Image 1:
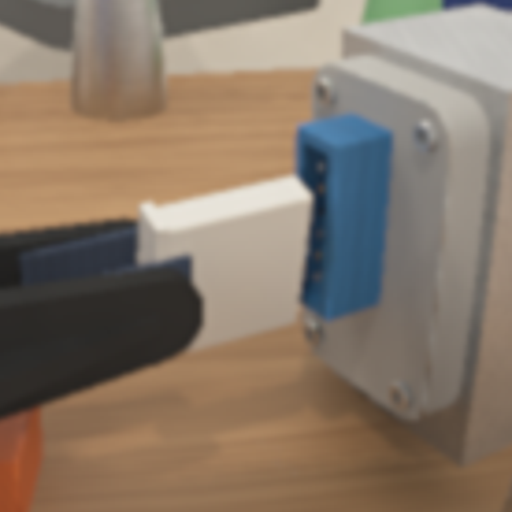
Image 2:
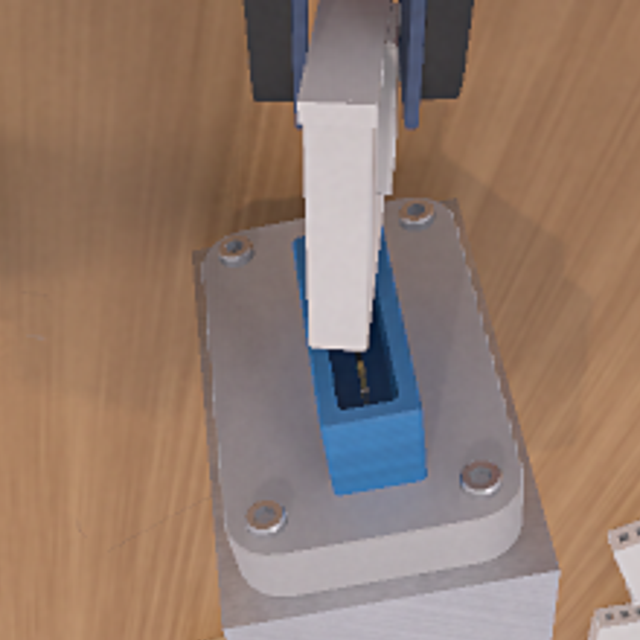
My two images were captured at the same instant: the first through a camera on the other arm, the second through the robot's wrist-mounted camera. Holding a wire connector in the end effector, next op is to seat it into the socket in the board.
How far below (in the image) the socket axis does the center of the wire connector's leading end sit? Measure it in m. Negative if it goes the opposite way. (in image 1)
+0.0036

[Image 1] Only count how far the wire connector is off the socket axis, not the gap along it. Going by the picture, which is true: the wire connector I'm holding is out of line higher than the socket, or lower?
lower

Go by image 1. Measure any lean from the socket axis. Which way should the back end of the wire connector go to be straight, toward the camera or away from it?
Toward the camera, by 8°.

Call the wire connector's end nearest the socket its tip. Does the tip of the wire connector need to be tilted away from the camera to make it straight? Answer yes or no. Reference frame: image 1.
yes

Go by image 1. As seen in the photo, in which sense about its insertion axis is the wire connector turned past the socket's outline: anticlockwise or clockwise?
clockwise

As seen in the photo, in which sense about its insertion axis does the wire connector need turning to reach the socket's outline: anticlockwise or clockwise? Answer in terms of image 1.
anticlockwise

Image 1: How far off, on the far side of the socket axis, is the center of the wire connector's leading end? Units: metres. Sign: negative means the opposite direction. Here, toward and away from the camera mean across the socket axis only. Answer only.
+0.0026

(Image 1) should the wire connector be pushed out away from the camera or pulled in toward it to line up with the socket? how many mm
pulled in toward the camera, 2.6 mm

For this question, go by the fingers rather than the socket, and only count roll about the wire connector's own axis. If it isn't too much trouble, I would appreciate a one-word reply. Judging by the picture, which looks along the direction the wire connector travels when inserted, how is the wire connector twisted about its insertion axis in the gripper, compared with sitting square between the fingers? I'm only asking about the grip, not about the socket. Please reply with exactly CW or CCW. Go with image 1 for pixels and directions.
CW
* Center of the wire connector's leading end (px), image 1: [295, 251]
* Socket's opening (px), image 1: [311, 225]
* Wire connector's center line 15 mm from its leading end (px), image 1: [217, 271]
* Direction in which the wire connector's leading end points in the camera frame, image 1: [0.95, -0.20, 0.25]
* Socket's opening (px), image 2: [352, 317]
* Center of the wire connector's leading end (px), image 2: [348, 273]
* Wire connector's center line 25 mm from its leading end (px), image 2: [351, 52]
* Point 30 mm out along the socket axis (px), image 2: [316, 70]
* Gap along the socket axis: 0.0029 m
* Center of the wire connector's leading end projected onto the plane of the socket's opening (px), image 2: [351, 292]
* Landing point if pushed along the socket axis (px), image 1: [309, 247]
